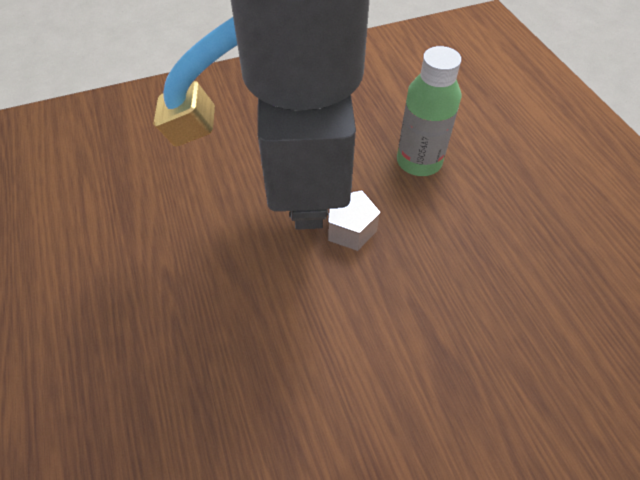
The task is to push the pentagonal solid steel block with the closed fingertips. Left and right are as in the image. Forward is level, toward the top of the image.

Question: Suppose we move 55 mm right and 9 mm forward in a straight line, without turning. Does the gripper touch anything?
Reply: Yes
